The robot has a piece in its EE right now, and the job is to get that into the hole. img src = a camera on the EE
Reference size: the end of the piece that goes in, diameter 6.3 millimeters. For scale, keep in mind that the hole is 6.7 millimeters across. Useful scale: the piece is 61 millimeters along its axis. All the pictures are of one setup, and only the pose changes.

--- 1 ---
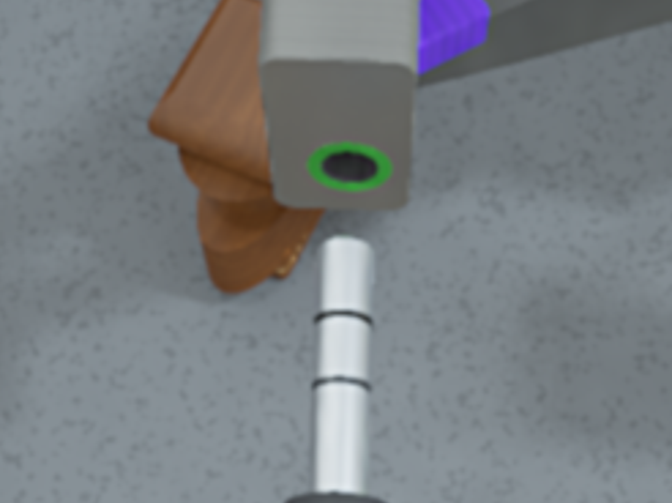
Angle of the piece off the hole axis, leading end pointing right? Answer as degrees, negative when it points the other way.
-1

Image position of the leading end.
(345, 245)

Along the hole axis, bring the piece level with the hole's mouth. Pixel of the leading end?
(349, 161)

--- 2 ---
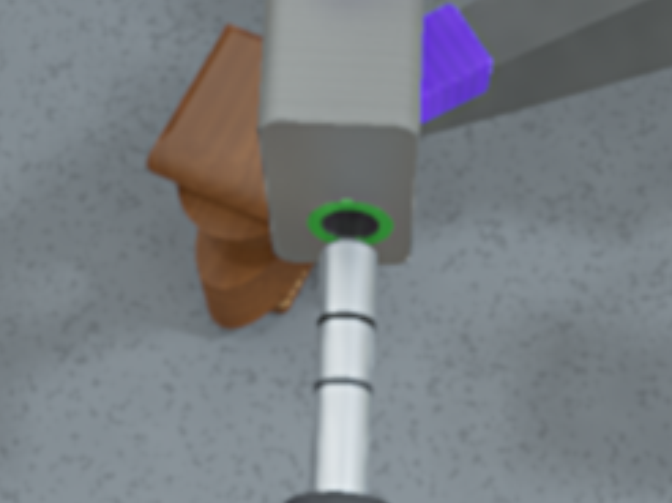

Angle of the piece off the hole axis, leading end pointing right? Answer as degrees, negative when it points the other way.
0

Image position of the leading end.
(349, 248)

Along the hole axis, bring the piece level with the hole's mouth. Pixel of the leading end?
(350, 224)

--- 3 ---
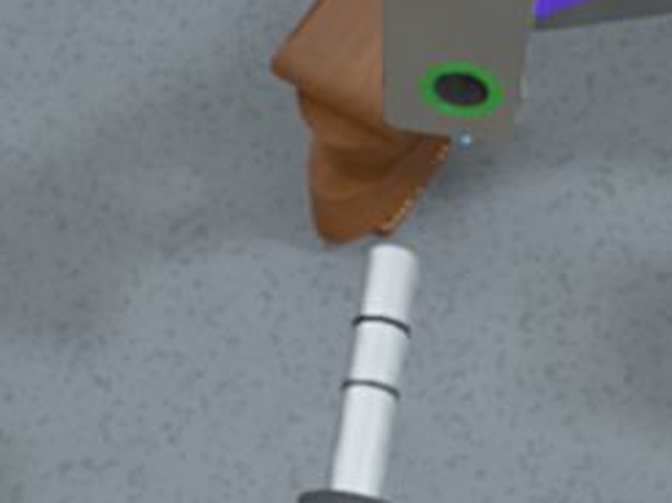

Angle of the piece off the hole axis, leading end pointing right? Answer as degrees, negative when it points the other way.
0

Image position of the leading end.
(393, 254)

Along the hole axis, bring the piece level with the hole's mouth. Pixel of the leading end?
(422, 90)

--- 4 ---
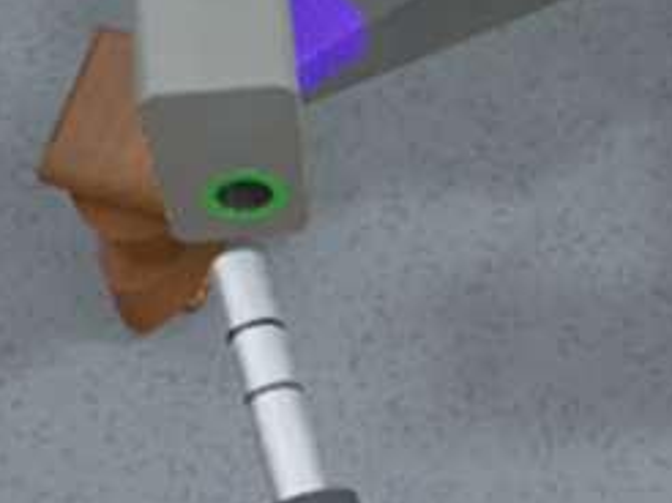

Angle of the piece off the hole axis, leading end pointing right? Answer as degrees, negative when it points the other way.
-10

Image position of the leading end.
(234, 260)

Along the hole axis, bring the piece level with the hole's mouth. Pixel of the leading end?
(229, 203)

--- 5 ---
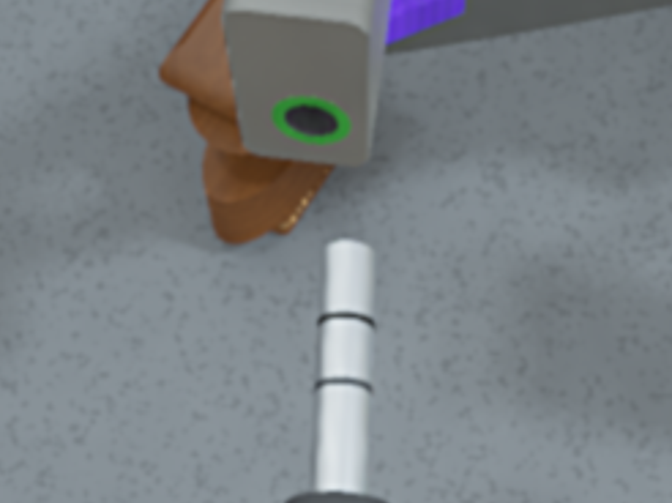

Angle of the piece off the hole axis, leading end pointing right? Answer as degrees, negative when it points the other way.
-5

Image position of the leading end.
(349, 248)

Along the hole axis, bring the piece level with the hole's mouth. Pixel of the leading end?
(371, 91)

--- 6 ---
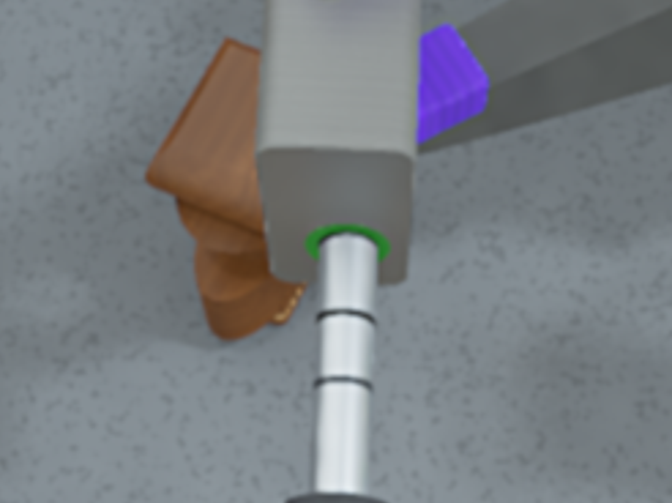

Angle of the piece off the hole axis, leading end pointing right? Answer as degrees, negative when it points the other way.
0

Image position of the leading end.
(348, 242)

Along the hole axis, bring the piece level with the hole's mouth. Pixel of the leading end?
(349, 235)

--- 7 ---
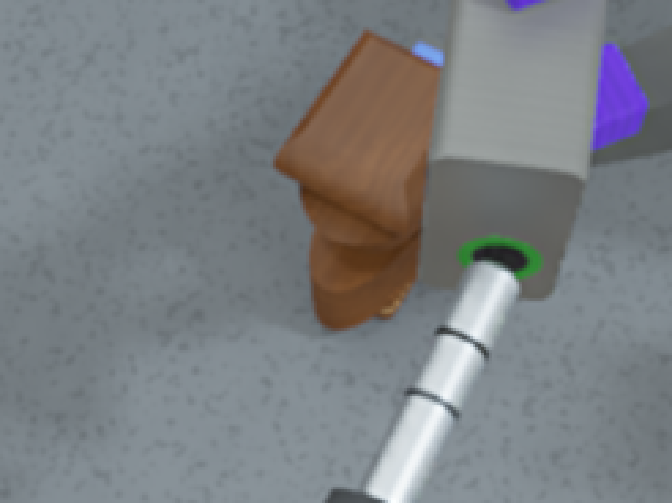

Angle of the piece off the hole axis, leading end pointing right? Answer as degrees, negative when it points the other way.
18

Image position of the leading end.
(496, 273)

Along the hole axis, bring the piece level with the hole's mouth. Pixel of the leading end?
(500, 244)

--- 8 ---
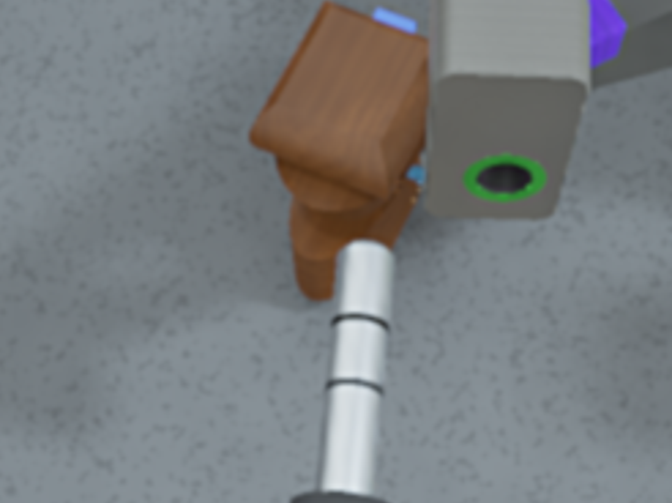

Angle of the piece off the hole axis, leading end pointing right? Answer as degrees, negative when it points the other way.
3

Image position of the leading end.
(367, 251)

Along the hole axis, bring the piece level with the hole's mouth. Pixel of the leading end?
(370, 157)
